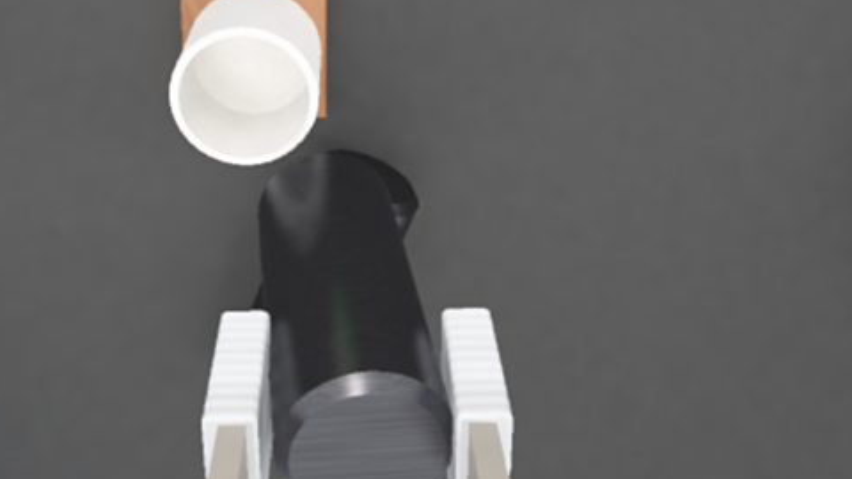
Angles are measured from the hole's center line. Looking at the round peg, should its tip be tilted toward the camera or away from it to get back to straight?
away

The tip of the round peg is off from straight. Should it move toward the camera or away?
away

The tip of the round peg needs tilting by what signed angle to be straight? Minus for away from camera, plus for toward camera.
-2°

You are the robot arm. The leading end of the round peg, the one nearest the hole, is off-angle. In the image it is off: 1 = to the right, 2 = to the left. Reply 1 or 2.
2

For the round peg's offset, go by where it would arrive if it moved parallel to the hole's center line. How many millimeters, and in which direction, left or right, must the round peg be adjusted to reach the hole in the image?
18.5 mm, left

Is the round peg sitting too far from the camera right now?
Yes
